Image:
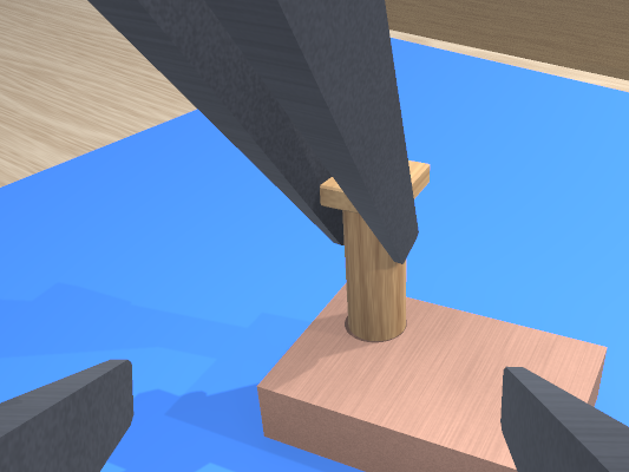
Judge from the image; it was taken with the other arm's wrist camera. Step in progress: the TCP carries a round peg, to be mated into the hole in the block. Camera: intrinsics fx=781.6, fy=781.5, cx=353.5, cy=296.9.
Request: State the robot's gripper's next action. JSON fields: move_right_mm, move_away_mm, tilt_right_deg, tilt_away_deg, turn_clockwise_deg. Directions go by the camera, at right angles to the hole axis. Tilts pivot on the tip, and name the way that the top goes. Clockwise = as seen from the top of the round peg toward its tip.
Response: {"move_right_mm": -0.5, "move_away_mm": 0.3, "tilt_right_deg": 0, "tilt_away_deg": 0, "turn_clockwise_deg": 0}
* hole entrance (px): (375, 323)
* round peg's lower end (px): (377, 323)
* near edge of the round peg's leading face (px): (377, 341)
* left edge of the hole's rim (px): (344, 323)
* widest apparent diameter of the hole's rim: 62 px
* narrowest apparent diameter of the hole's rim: 38 px
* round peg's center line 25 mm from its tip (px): (375, 245)
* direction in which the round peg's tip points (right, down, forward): [0.04, 0.81, 0.58]
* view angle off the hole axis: 53°
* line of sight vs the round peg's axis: 53°
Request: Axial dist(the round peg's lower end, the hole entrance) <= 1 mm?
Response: yes
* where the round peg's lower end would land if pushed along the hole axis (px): (377, 323)
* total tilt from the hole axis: 0°
